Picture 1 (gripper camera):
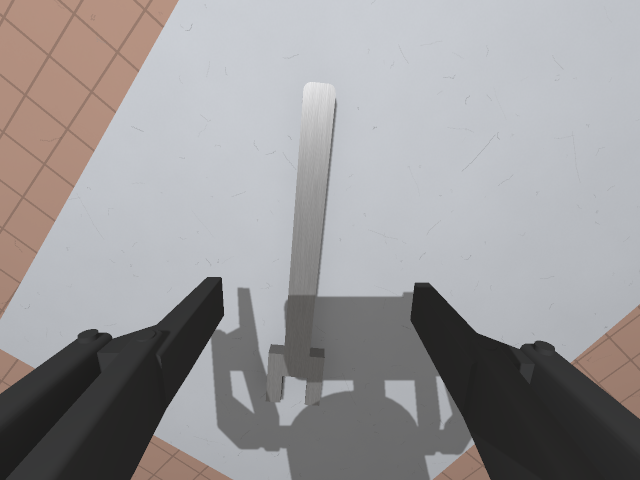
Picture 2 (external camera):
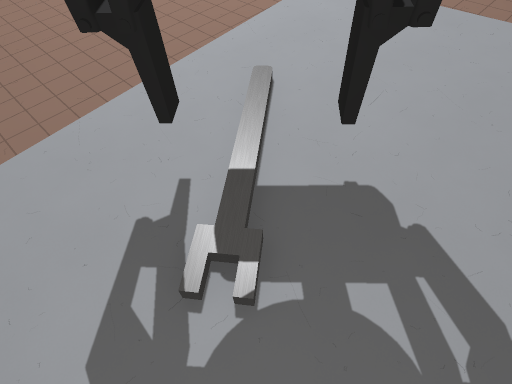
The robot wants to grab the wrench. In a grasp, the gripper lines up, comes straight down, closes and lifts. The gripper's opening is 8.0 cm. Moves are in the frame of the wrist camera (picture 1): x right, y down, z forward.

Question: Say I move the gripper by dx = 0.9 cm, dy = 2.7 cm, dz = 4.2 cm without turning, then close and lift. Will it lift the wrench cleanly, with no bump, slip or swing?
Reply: Yes

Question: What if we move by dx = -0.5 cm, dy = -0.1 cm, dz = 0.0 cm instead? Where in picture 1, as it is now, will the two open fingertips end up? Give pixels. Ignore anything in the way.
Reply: [210, 295] and [400, 300]

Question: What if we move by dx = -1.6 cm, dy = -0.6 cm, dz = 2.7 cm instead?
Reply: [208, 274] and [364, 278]
